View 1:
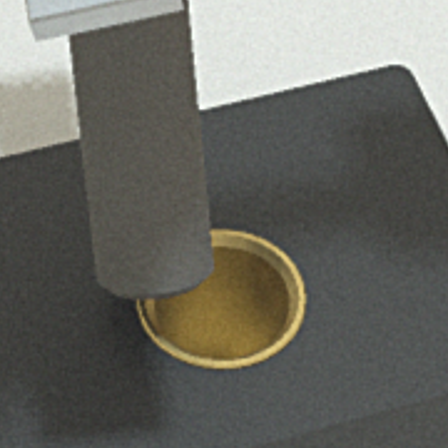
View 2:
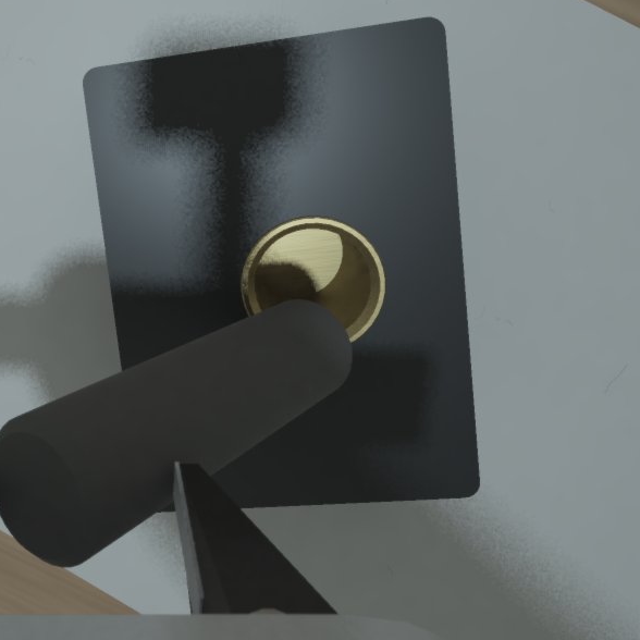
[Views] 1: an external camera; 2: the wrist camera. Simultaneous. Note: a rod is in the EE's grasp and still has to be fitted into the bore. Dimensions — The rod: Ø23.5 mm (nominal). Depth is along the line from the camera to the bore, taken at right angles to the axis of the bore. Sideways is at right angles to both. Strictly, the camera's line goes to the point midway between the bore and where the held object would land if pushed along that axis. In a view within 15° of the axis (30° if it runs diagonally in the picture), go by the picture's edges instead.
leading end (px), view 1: (156, 280)
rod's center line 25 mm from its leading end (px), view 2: (256, 374)
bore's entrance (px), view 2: (312, 286)
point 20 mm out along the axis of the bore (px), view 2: (324, 307)
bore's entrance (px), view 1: (222, 296)
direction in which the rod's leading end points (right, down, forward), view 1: [0.08, 0.94, 0.33]
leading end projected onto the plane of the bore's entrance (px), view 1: (156, 299)
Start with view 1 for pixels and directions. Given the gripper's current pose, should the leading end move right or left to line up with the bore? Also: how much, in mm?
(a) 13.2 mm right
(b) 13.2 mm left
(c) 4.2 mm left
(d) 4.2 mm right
a
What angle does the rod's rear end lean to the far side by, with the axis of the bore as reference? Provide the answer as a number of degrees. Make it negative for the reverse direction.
31
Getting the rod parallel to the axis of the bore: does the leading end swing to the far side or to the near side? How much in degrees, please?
far side, 31°
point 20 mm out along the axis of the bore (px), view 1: (223, 236)
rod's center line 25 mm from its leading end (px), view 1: (144, 163)
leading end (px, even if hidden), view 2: (307, 346)
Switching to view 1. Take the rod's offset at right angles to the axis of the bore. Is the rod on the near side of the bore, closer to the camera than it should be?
Yes
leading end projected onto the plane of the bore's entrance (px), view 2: (304, 338)
